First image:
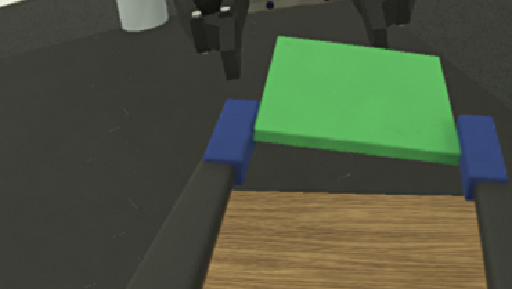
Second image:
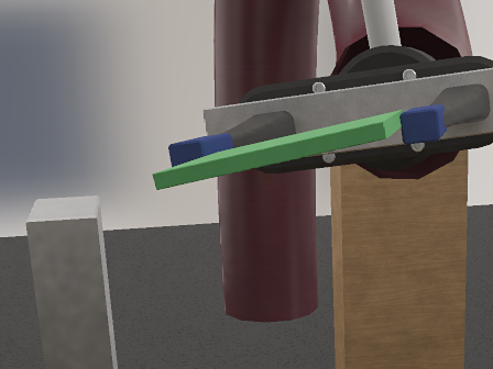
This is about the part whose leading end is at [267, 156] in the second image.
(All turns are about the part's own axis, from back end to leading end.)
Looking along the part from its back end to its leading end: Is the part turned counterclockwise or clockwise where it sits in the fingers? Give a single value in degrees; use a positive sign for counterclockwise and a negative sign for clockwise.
-5.0
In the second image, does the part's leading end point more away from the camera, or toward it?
Toward
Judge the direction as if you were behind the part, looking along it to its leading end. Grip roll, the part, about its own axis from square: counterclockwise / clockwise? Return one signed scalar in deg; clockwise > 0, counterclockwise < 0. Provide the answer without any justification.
+5.0
